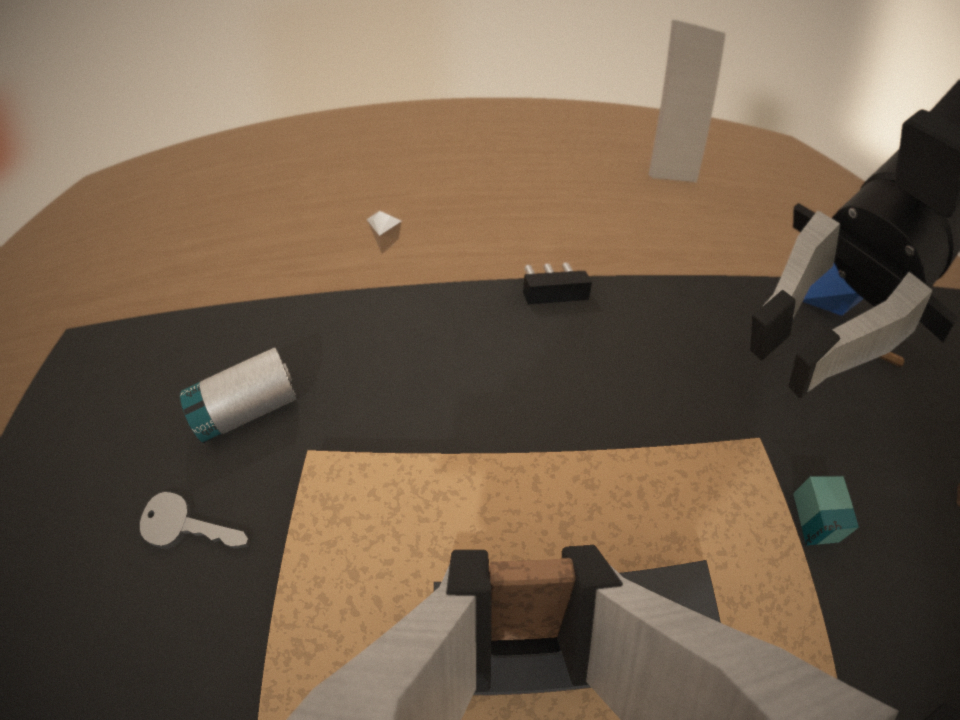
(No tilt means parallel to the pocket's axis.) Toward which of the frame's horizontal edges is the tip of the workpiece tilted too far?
Toward the bottom edge
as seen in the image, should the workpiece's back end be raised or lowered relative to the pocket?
it should be lowered.
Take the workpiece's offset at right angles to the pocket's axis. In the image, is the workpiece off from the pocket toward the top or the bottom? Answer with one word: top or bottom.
top
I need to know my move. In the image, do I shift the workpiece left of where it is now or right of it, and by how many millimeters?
Right of it, 1.5 mm
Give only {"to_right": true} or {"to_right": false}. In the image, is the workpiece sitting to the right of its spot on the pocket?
{"to_right": false}
